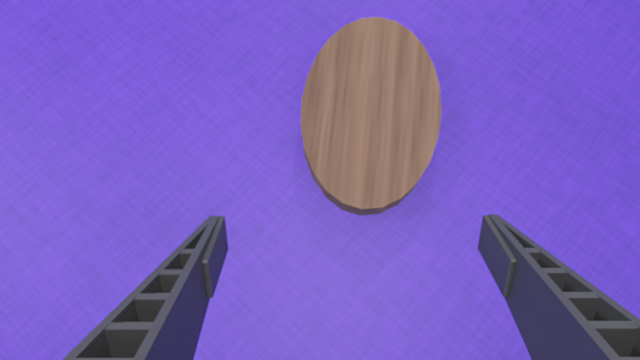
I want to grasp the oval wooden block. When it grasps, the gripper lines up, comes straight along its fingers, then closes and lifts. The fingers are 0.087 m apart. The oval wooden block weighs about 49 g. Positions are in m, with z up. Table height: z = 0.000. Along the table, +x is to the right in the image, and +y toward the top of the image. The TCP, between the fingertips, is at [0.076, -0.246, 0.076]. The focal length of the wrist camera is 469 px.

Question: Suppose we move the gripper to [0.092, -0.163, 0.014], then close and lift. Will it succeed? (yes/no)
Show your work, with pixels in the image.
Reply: Open fingertips: [289, 103] and [454, 102]
Their height above the table: 0.014 m
Way in: clear.
The fingers overlap it by 0.004 m from their tips.
Width at the pads: 0.073 m
Once gripped, the pads press on it head-on.
Weight: about 49 g
Center of mass: [370, 111]
The pads can hold that.
Answer: yes
